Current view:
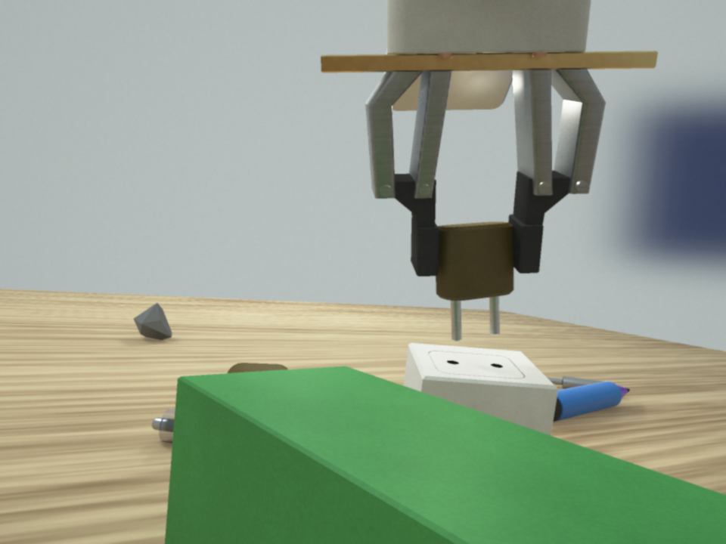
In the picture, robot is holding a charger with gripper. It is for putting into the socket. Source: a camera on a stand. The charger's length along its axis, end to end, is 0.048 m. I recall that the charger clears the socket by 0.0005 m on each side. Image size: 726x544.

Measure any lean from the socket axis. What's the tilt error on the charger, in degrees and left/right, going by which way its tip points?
8.5° right
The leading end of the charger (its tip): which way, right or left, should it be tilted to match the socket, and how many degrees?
Left, 8.5°
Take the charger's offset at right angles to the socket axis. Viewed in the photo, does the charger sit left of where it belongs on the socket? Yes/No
Yes
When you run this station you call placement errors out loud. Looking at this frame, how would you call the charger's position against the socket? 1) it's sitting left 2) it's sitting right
1
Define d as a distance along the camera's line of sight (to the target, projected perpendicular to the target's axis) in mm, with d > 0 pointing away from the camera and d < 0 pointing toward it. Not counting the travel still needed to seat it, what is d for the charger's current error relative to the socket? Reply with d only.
4.0
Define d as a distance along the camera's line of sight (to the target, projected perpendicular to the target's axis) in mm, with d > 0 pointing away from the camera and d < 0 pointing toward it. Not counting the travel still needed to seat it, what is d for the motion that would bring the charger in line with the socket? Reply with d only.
-4.0
